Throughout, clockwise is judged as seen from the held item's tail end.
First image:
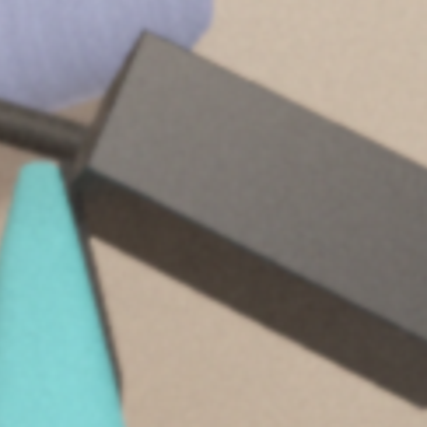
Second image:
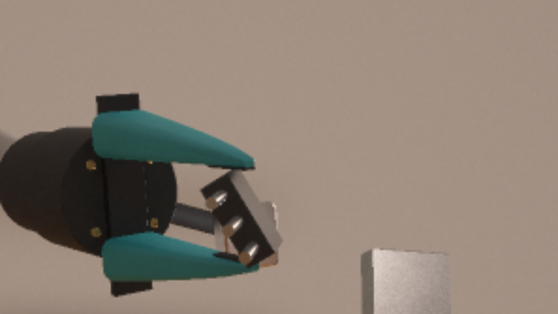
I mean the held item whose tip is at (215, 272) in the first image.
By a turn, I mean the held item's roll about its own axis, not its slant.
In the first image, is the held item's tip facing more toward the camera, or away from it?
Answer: away

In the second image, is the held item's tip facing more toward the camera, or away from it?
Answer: toward

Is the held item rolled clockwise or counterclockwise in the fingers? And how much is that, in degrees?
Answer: clockwise, 28.8°
